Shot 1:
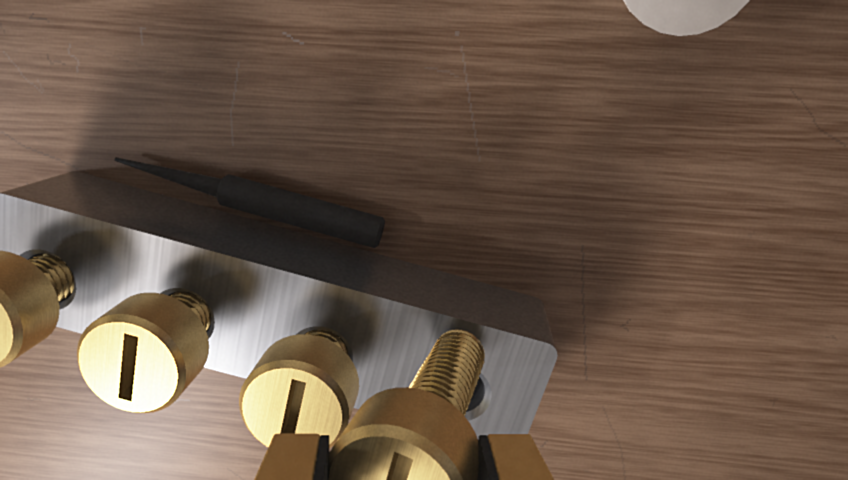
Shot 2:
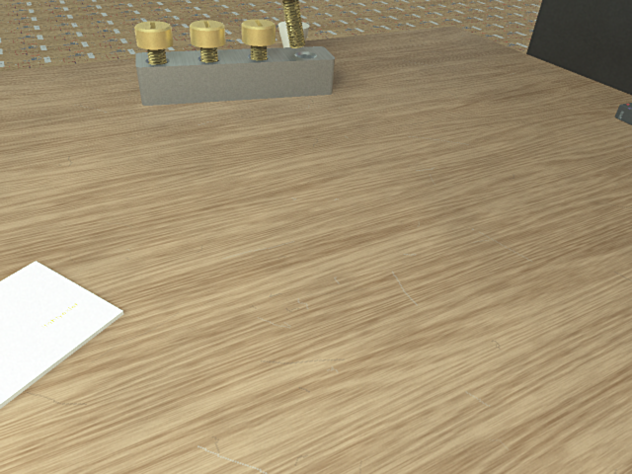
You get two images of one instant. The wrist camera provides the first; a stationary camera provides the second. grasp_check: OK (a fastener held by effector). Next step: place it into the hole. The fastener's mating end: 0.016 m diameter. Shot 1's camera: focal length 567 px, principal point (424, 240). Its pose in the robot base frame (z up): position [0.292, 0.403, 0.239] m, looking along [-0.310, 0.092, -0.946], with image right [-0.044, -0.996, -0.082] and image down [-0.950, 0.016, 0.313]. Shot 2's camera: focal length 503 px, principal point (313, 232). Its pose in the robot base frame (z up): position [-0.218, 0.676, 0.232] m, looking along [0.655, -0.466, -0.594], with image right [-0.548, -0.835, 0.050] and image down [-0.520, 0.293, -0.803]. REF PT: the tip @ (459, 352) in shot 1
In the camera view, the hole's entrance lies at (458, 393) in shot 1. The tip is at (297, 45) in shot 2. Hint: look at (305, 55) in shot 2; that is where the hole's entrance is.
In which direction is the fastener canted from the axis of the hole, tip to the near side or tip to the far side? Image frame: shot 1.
Far side
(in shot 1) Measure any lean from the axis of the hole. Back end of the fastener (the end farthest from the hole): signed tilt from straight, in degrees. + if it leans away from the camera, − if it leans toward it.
-2°
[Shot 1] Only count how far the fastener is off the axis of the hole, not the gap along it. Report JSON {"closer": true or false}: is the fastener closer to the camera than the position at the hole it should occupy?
{"closer": true}
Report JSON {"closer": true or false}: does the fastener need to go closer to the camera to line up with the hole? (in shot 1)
{"closer": false}
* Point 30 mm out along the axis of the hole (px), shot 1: (455, 457)
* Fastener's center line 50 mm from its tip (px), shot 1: (411, 455)
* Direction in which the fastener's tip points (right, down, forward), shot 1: [0.27, -0.27, 0.92]
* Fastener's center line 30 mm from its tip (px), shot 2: (292, 13)
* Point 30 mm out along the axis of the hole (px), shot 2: (307, 22)
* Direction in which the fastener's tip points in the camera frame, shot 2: [0.13, 0.75, 0.64]
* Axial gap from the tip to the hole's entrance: 4.2 mm
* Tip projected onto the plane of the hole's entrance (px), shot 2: (297, 49)
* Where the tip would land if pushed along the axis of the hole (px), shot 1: (460, 345)
